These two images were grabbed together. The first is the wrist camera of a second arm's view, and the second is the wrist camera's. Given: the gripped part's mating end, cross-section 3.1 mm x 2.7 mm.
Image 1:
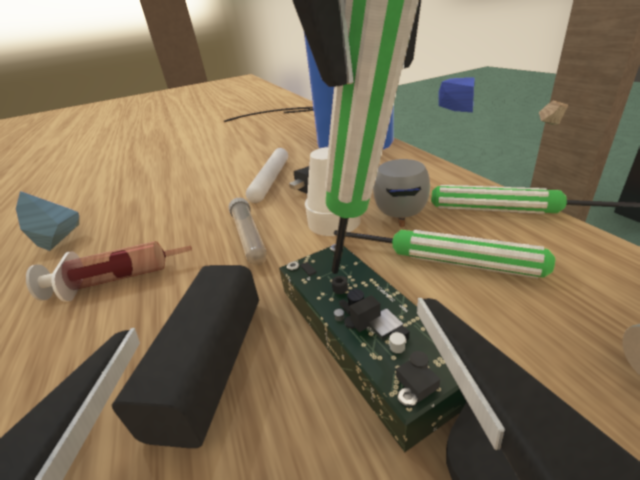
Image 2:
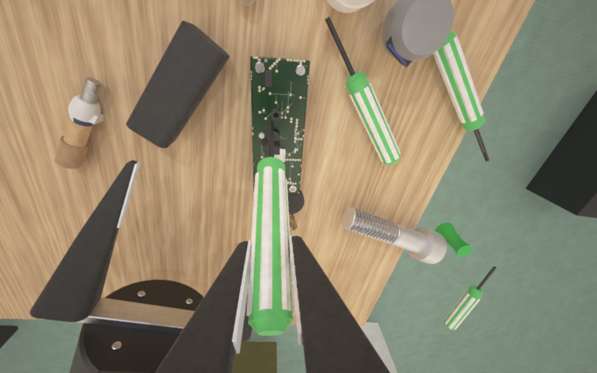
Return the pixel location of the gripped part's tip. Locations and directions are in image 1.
(335, 271)
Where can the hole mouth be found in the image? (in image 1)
(339, 280)
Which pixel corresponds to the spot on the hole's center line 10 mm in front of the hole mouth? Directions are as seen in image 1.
(337, 261)
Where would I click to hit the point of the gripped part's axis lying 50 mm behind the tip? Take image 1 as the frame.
(351, 174)
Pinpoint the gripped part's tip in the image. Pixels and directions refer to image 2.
(271, 122)
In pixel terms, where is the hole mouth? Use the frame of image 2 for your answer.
(276, 115)
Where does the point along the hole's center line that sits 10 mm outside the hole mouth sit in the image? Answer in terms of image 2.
(276, 119)
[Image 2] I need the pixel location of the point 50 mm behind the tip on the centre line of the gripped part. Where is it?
(271, 184)
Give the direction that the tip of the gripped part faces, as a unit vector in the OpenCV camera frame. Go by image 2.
[-0.07, -0.76, 0.65]
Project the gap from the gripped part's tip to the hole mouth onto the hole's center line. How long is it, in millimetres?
8 mm
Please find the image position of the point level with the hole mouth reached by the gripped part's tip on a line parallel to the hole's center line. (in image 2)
(271, 119)
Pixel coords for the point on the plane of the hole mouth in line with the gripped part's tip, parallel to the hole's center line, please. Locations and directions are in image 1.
(336, 286)
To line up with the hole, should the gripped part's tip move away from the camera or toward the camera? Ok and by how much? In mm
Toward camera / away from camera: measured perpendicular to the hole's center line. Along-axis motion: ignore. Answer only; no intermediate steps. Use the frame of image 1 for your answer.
away, 4 mm
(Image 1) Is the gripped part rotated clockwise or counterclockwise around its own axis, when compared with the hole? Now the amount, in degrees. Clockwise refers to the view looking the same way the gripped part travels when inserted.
Unclear from this view: probably between 13° clockwise and 34° counterclockwise. I'd look again from closer, or from another side.
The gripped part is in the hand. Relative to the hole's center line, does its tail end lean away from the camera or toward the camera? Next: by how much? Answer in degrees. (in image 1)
toward, 18°
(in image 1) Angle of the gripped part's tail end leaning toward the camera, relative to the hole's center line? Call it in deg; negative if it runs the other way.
+18
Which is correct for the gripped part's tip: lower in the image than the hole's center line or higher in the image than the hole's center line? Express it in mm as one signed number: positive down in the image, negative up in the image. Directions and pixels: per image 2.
+2
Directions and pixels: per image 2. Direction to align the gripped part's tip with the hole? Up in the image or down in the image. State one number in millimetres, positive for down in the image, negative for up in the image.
-2
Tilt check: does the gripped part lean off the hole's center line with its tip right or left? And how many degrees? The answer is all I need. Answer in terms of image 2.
right, 1°
